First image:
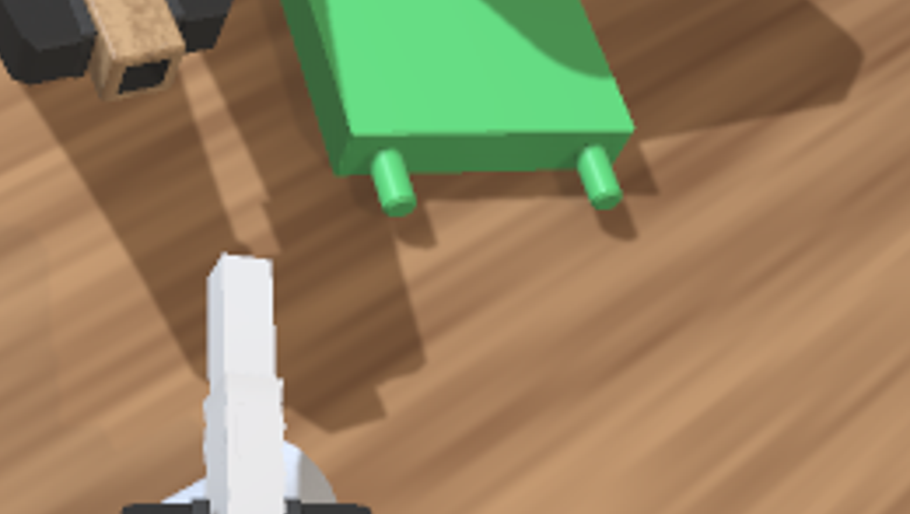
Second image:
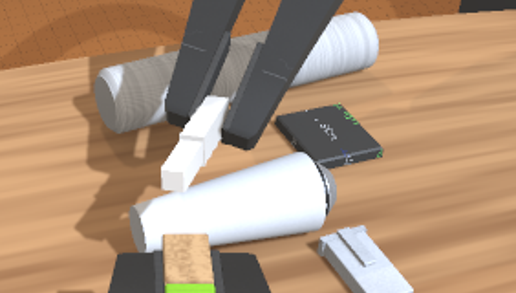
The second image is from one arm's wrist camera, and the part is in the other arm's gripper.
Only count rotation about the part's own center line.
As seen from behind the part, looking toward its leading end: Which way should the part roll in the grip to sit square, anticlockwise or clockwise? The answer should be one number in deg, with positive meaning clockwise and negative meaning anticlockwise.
-15
